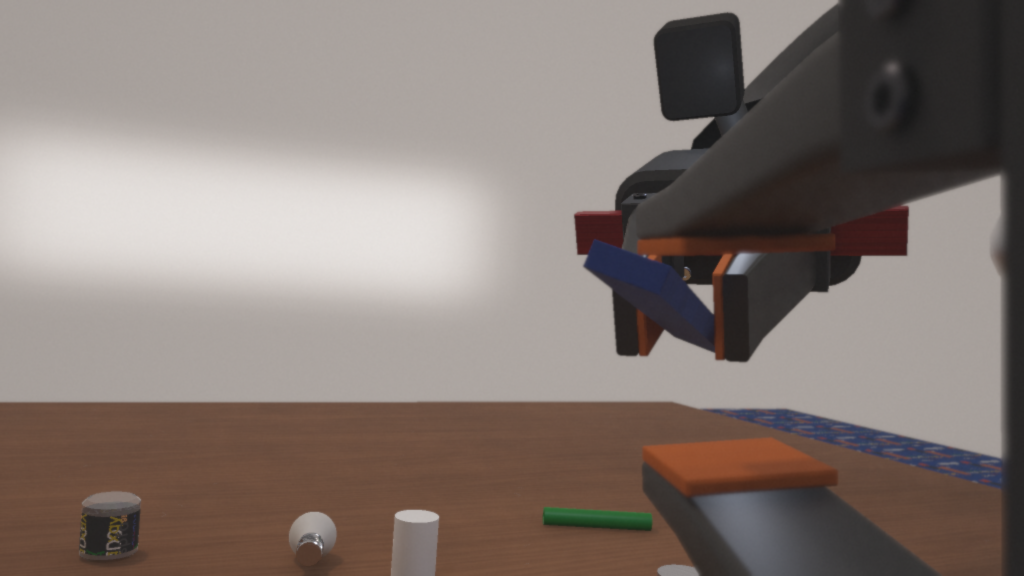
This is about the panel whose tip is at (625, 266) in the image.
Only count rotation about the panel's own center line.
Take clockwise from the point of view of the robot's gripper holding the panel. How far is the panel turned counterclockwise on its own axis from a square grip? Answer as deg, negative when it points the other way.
19
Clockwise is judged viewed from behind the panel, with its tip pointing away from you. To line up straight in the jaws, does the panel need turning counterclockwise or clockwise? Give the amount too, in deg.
clockwise, 19°
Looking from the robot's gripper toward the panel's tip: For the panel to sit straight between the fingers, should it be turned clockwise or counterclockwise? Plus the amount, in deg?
clockwise, 19°
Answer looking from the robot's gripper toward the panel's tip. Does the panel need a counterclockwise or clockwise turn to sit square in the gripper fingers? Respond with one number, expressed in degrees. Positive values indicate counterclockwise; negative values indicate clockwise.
-19
